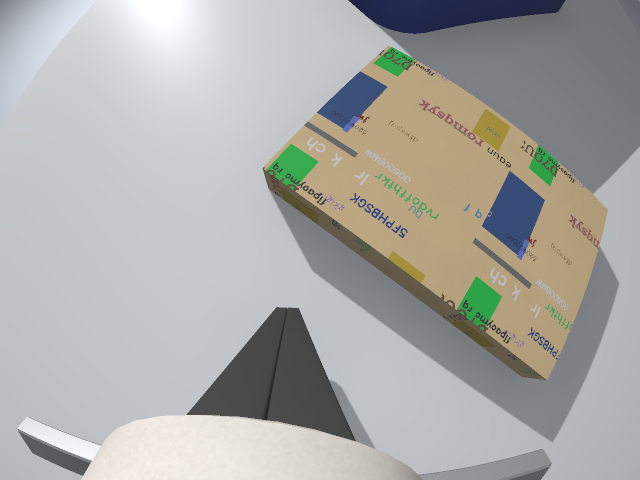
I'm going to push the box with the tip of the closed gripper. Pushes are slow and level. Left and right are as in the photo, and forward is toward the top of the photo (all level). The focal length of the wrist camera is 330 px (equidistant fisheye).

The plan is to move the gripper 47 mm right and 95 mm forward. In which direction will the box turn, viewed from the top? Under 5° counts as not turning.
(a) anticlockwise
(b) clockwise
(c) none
b

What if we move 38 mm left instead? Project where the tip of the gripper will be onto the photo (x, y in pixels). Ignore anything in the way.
(194, 320)
